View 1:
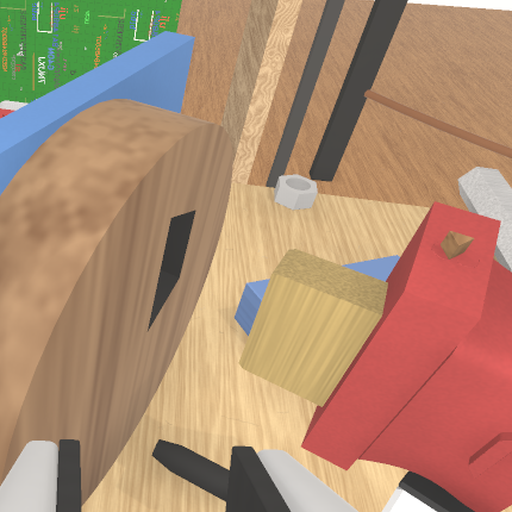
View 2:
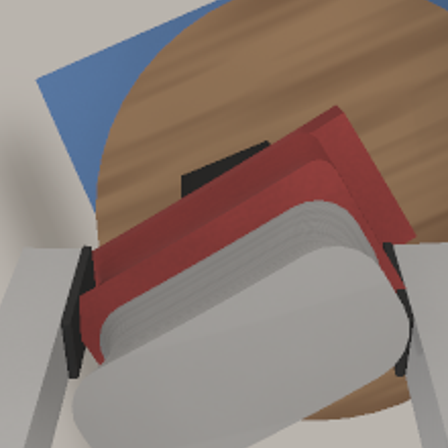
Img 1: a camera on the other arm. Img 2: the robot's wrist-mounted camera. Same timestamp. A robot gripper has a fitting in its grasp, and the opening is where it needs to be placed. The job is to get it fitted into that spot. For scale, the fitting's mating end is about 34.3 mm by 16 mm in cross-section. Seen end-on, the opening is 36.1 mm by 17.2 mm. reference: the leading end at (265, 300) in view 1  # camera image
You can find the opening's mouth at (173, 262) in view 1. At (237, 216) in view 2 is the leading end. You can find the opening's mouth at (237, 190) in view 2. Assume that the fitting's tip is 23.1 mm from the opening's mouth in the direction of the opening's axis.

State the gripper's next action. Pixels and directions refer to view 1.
Twist the fitting 9° clockwise, as seen from its back end. Then guide it straight in.
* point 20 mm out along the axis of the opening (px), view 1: (252, 294)
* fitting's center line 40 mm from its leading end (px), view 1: (466, 384)
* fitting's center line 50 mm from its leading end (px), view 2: (238, 300)
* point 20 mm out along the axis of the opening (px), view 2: (237, 212)
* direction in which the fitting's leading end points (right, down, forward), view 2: [0.10, -0.08, 0.99]
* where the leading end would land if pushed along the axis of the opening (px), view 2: (237, 191)
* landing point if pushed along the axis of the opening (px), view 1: (173, 262)
